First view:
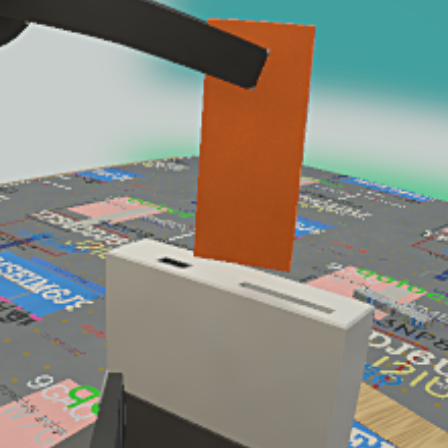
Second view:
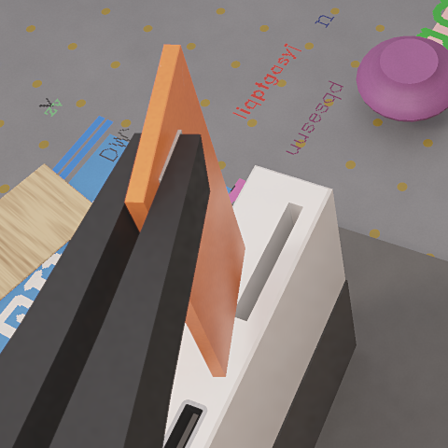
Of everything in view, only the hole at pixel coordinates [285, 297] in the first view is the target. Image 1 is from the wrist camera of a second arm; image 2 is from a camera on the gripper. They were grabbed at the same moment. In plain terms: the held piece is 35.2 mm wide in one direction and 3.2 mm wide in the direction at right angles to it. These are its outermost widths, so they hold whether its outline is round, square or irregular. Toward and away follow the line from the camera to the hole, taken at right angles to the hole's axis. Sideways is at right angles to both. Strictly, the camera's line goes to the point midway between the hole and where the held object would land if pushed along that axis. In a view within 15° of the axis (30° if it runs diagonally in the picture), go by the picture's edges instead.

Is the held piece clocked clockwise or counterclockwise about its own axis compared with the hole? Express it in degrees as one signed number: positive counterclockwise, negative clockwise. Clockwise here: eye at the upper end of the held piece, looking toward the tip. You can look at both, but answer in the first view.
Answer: 18

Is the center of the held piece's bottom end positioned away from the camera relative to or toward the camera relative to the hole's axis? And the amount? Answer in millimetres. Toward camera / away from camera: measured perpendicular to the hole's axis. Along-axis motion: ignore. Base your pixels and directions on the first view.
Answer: Away, 10 mm

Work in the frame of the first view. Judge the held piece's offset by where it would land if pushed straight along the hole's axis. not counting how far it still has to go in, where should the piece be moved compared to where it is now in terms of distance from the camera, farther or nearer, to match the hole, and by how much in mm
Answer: nearer, 10 mm

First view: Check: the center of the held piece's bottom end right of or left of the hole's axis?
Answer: Left
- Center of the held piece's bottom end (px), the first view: x=241, y=263
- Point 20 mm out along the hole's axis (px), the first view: x=291, y=241
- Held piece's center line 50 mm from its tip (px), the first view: x=253, y=123
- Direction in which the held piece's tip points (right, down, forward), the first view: [-0.07, 0.89, 0.45]
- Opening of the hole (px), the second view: x=268, y=259
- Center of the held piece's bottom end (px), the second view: x=230, y=309
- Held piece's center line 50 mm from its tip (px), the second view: x=191, y=212
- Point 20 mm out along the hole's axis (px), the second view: x=258, y=223
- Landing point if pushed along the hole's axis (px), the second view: x=234, y=320
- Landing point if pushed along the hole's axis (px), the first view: x=240, y=282
